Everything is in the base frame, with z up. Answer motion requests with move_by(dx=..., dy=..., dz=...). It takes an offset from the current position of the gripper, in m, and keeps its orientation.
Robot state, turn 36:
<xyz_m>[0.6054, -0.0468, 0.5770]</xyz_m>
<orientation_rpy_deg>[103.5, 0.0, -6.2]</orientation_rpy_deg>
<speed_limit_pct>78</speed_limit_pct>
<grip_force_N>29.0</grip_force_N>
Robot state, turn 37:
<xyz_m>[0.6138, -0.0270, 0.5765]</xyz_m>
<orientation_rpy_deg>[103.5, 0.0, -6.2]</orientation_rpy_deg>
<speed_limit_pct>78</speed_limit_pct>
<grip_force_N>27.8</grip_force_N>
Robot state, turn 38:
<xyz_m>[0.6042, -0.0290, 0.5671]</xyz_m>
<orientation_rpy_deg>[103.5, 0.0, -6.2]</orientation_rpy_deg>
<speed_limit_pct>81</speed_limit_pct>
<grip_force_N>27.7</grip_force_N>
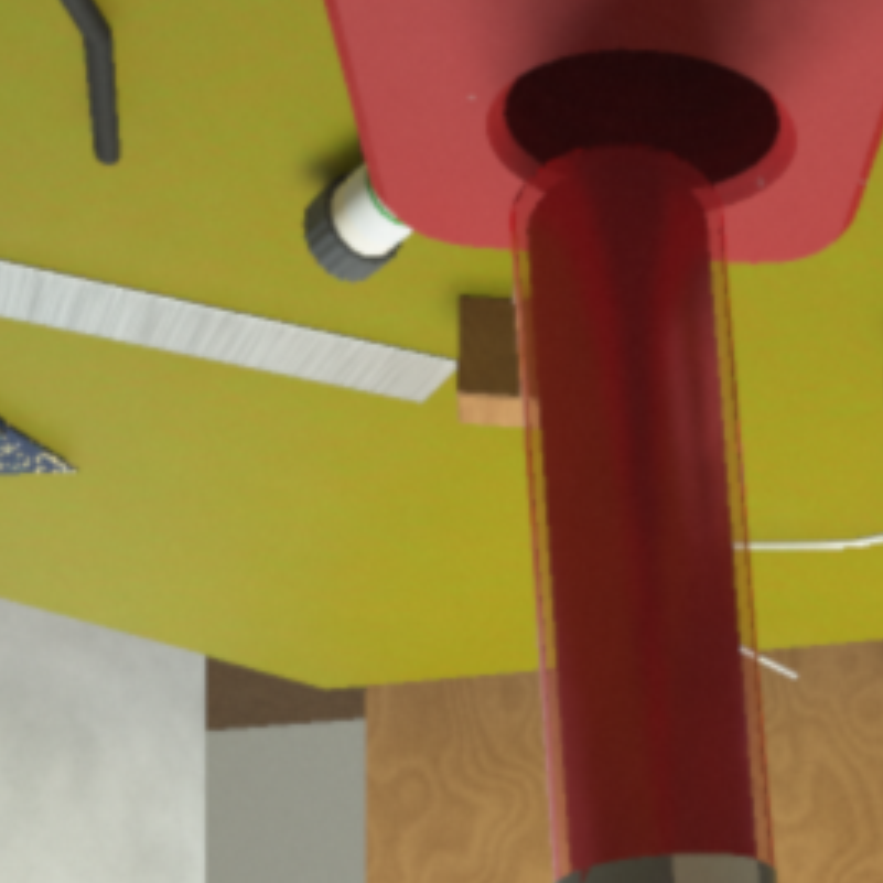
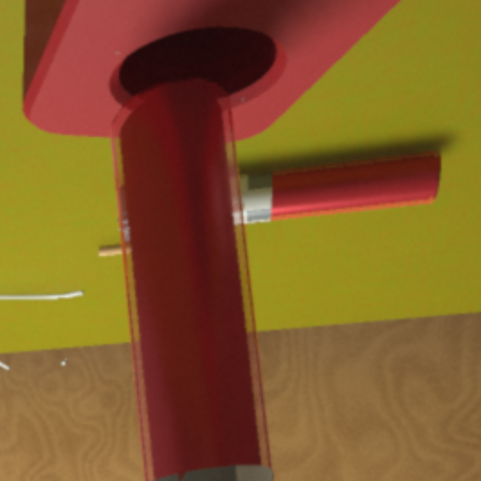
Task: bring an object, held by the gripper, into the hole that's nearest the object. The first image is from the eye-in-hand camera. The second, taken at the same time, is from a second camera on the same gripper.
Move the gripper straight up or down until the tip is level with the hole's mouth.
move_by(dx=0.0000, dy=0.0000, dz=-0.0026)
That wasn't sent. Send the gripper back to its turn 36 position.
move_by(dx=0.0012, dy=-0.0178, dz=0.0099)
